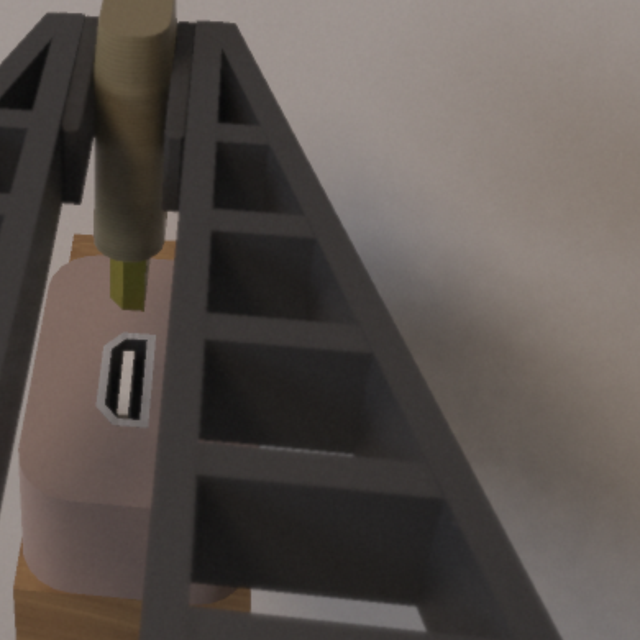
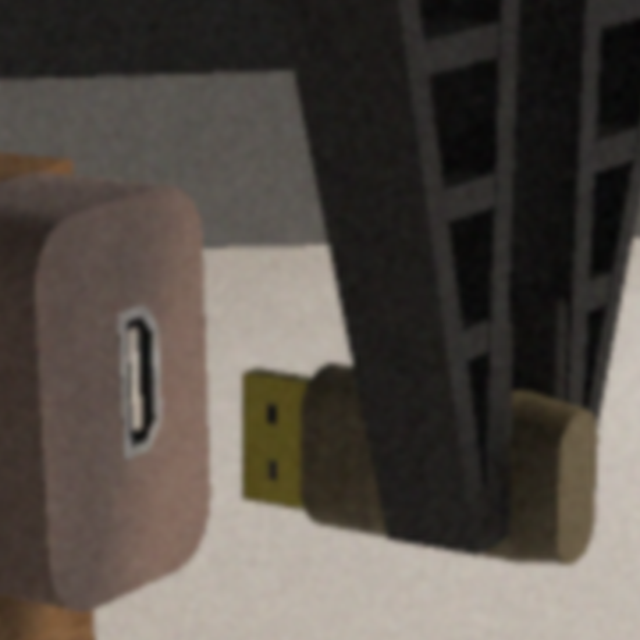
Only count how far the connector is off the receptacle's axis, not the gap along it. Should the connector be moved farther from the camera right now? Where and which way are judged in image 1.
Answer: No
